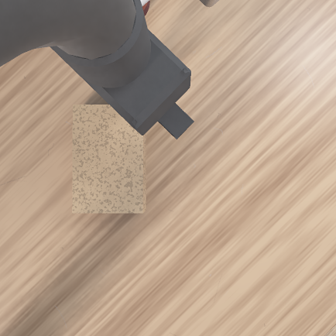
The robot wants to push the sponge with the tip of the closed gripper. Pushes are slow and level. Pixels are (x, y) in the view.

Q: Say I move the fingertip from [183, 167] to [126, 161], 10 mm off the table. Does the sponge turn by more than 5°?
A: No
